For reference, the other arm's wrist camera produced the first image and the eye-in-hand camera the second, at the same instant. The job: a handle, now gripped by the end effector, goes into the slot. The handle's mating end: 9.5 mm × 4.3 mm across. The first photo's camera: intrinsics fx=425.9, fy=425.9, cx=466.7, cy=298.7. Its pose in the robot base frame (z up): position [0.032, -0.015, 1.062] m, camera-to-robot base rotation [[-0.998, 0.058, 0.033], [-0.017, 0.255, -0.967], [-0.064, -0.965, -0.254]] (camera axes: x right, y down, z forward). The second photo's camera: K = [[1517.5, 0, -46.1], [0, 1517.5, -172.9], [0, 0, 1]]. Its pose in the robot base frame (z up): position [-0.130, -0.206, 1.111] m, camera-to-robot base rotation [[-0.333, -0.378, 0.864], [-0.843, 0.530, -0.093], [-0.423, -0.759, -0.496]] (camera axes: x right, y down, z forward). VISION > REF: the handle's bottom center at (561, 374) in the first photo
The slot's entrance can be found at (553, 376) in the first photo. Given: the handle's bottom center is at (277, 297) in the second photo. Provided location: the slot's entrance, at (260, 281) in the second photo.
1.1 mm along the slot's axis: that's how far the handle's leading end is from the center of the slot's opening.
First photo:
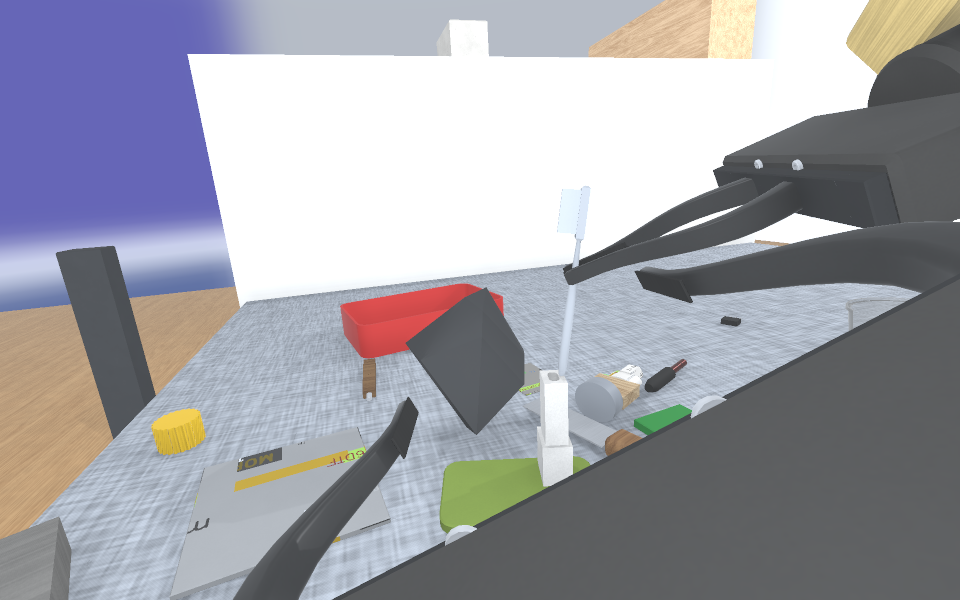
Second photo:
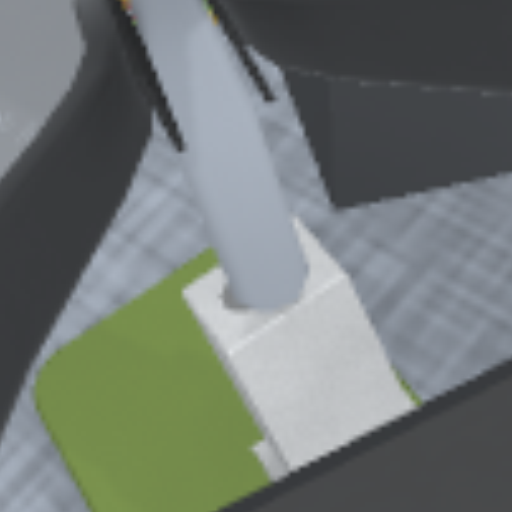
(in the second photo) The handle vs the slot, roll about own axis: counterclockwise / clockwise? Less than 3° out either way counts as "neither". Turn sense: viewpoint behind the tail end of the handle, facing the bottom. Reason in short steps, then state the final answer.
Across its bottom, its midline runs from (255, 307) to (299, 288)
Matched to the slot, that would run from (257, 310) to (297, 285)
So it's rolled about 10° clockwise
So: clockwise

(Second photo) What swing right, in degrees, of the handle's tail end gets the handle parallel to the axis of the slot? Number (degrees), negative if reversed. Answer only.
-4

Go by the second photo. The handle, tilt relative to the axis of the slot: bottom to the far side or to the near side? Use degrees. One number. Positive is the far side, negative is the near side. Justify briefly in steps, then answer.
If it were straight, the handle would be seen about 40° from end-on
It's seen about 33° from end-on
Its tail end leans 40 - 33 = 7° to the near side, so its bottom points to the far side
So: +7

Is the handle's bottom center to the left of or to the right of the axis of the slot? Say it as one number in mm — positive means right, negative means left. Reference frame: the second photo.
+0.8

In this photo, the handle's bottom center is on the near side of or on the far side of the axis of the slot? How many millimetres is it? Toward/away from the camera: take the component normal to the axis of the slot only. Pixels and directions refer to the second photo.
near side, 4.2 mm
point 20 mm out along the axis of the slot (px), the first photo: (552, 341)
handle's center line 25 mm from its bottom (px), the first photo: (567, 329)
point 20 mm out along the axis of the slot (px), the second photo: (205, 175)
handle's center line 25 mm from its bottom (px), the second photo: (230, 175)
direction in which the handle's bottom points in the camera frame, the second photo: [0.33, 0.72, 0.61]
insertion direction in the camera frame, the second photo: [0.42, 0.76, 0.50]
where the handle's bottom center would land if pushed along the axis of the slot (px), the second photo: (280, 303)
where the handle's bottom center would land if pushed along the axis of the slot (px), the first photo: (561, 376)

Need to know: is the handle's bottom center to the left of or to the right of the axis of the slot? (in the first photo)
right

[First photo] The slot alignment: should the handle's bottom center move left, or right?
left
